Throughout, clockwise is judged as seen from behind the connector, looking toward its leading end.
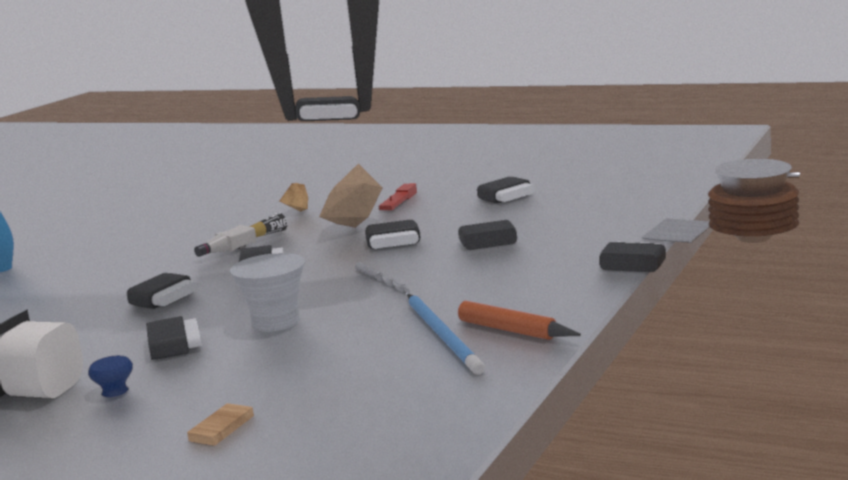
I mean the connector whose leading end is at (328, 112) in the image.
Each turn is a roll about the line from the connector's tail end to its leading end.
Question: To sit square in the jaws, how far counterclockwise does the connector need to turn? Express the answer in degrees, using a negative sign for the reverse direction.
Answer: -5
